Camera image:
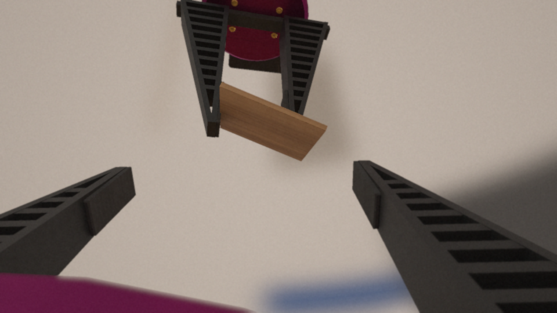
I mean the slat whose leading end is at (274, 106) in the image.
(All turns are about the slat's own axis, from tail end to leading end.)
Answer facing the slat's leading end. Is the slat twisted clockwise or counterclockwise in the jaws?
clockwise
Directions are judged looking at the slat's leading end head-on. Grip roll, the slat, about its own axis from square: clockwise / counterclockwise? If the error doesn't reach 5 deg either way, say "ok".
clockwise
